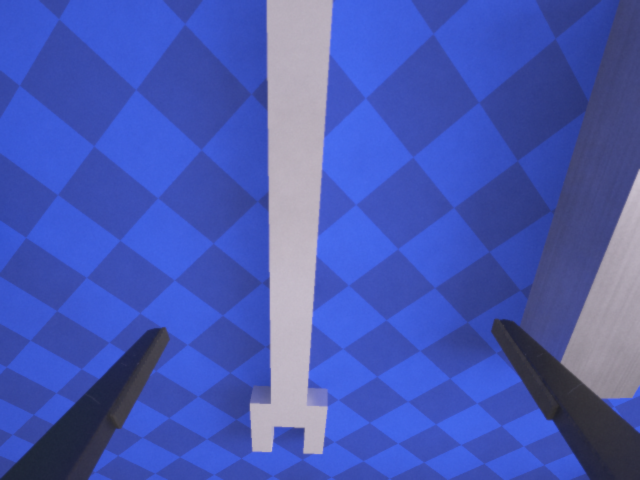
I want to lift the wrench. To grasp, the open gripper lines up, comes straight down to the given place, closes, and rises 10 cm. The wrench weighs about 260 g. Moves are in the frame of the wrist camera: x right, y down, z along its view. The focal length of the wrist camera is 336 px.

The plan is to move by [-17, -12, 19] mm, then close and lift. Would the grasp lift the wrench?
Yes
